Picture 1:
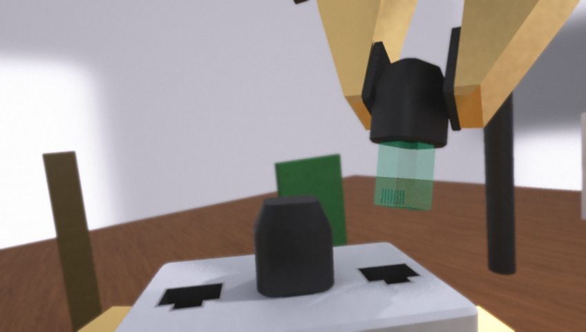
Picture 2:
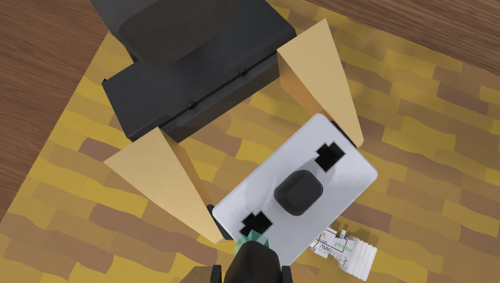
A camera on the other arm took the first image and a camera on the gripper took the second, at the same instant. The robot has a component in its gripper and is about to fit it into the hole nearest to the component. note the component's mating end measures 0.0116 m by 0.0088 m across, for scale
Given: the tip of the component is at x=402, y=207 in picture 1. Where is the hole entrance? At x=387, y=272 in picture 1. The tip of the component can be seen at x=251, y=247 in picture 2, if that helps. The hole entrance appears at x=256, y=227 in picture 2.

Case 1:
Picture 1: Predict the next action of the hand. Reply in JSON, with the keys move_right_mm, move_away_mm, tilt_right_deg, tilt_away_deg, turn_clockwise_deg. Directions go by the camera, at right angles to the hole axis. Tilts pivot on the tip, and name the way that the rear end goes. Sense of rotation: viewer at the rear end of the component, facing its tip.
{"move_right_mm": -3.5, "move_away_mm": -3.5, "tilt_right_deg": -5, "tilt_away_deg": -10, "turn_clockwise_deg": 18}
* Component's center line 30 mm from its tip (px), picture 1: x=411, y=83
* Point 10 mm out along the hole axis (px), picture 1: x=387, y=230
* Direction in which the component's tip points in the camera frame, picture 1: [-0.09, 0.99, -0.05]
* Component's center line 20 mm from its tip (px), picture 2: x=251, y=277
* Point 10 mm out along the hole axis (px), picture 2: x=257, y=232
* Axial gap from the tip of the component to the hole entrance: 14.6 mm
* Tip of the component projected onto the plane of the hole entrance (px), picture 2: x=250, y=238
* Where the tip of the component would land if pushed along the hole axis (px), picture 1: x=403, y=267
